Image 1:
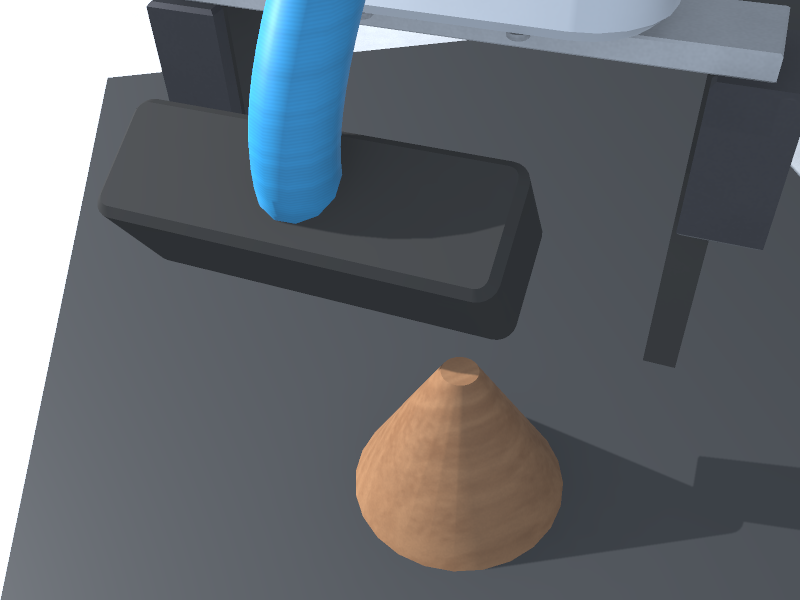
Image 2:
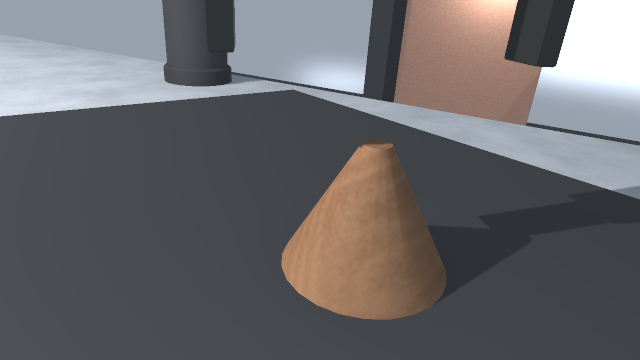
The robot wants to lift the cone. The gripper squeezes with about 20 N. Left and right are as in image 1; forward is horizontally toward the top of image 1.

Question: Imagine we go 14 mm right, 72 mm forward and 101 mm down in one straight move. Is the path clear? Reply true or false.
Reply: false
